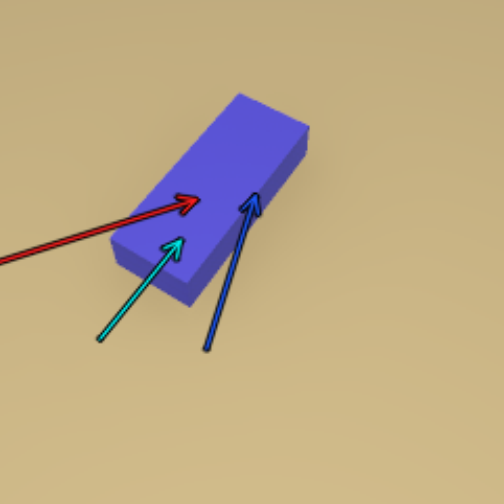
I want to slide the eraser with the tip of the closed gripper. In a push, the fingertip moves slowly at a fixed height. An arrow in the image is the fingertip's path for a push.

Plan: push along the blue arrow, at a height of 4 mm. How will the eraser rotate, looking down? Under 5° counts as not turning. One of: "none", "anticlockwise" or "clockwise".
none
